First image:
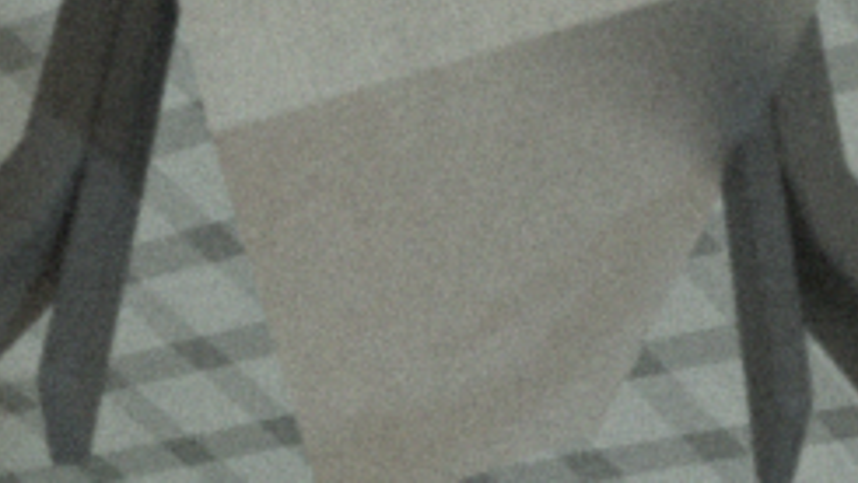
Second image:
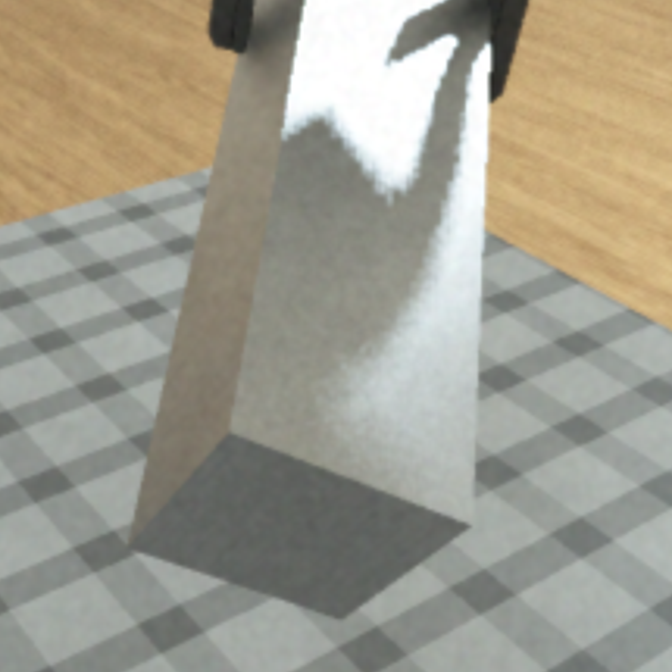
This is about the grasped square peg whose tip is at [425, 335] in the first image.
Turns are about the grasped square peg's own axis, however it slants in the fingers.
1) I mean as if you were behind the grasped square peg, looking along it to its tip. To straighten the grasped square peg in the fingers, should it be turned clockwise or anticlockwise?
clockwise

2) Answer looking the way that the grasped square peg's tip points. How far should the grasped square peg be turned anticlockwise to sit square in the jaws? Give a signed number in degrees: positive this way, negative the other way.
-19

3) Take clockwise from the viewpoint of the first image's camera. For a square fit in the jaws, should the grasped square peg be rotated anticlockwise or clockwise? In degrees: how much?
19° clockwise

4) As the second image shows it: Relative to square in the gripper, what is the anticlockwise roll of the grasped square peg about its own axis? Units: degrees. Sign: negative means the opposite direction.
-19

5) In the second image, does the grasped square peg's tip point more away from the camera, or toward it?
toward
